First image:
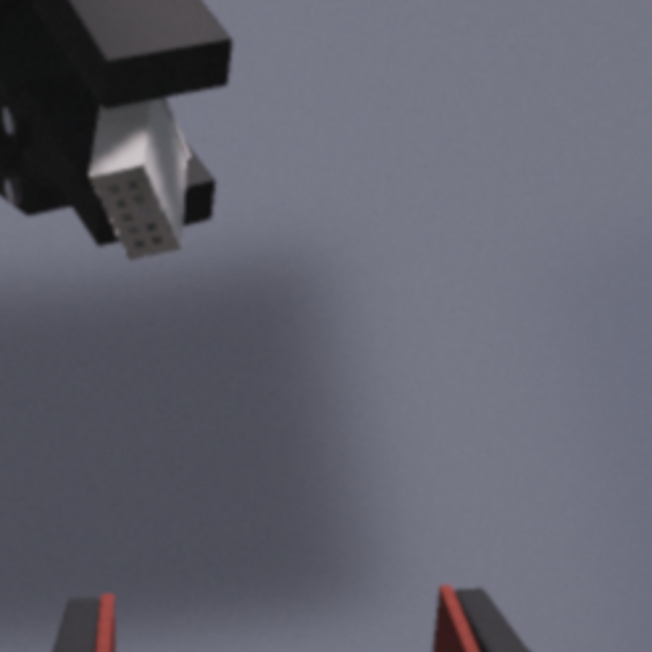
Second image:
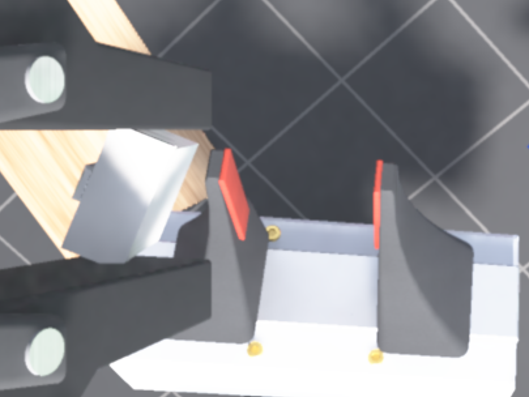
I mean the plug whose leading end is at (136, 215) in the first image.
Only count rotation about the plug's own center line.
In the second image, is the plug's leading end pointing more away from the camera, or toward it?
Away
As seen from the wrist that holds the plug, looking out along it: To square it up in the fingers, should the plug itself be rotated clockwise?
No
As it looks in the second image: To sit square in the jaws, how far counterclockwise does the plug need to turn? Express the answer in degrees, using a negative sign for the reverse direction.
22
